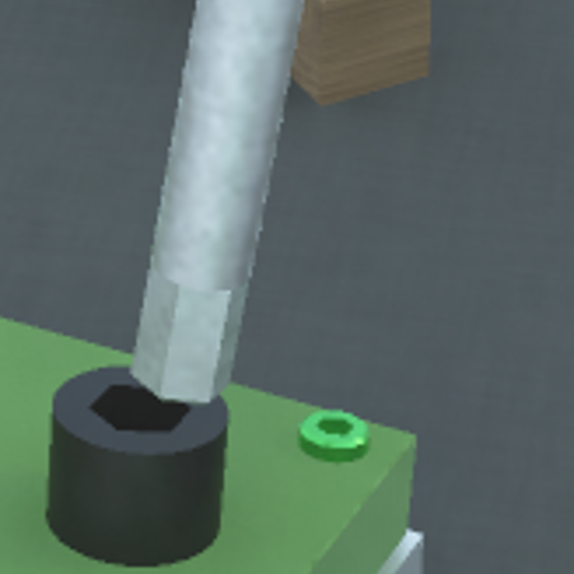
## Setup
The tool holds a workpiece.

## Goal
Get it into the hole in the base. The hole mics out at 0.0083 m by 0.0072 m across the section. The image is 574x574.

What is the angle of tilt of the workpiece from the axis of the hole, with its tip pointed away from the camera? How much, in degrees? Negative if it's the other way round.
-1

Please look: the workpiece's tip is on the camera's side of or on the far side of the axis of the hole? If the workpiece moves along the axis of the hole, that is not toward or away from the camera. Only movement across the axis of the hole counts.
Camera's side

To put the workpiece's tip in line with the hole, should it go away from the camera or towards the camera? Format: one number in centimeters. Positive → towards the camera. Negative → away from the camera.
-0.7

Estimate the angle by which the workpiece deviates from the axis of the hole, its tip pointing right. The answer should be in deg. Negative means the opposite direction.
-6

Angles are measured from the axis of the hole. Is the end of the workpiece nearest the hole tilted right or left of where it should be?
left
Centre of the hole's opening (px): [140, 408]
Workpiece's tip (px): [179, 383]
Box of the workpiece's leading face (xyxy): [139, 364, 219, 404]
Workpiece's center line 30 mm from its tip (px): [246, 22]
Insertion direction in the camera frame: [-0.04, 0.93, 0.37]
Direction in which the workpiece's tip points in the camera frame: [-0.14, 0.92, 0.36]
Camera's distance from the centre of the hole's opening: 23.5 cm
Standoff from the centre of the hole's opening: 0.6 cm
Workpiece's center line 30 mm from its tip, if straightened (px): [205, 20]
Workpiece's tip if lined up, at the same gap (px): [145, 340]
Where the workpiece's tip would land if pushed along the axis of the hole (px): [174, 453]
